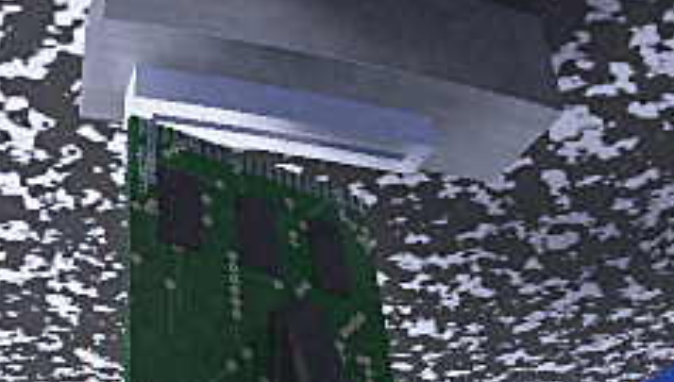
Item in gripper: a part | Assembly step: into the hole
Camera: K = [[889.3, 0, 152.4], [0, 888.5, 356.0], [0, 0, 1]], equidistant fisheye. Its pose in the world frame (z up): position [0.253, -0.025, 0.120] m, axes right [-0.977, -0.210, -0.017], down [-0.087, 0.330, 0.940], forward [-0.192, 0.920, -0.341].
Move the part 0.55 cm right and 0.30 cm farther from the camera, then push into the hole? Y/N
No. Swing the part's tail end 2.7° left and 8.0° farther from the camera, pivoting on its leading end. Turn it 15.2° counterclockwise, as seen from its tail end. Then make that move, and guide it straight in.
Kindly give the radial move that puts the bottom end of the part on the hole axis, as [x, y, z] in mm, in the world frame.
[-6.2, 0.9, 0.0]
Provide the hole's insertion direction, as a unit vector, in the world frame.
[0.00, 0.00, -1.00]
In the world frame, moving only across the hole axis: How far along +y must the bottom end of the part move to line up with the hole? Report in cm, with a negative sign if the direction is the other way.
0.09
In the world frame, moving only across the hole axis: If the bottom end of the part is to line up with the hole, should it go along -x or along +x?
-x
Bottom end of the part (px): [253, 159]
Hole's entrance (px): [284, 136]
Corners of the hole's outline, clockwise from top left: [153, 113], [406, 154], [401, 160], [150, 120]
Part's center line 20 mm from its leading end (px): [262, 255]
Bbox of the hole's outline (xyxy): [150, 113, 406, 160]
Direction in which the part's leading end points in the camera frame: [-0.01, -0.88, 0.47]
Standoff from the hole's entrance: 0.64 cm
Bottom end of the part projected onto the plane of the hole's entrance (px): [252, 128]
